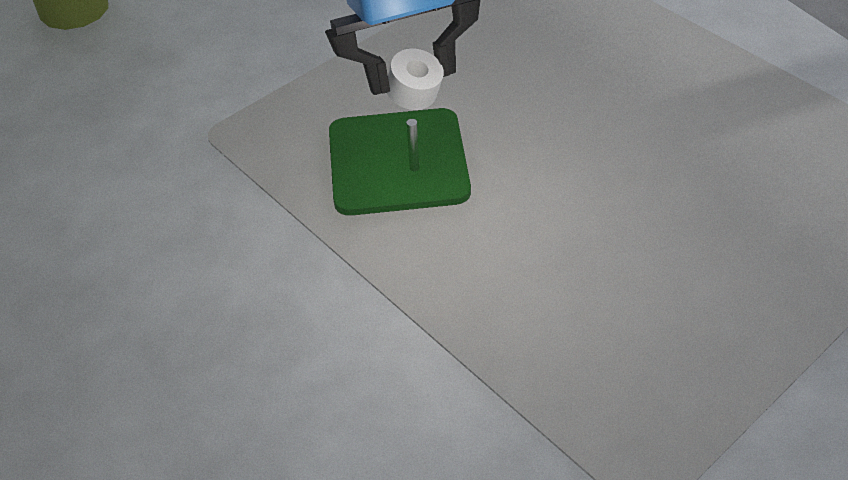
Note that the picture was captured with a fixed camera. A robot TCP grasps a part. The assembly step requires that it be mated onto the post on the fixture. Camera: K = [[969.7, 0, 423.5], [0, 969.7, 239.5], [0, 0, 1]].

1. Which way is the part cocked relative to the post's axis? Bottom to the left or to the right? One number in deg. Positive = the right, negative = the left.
-14
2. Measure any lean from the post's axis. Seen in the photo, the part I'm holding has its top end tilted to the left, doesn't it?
No
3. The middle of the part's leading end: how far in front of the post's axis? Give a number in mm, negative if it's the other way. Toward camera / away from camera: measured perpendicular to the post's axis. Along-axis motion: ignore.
-0.8
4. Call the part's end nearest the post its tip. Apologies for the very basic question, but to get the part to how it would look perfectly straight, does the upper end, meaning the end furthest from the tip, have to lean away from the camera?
Yes
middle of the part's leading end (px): (411, 89)
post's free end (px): (411, 122)
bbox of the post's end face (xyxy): [406, 118, 417, 125]
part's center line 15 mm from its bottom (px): (415, 74)
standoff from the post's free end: 28.6 mm
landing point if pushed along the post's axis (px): (412, 121)
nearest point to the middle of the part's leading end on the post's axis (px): (409, 90)
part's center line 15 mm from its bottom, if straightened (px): (410, 72)
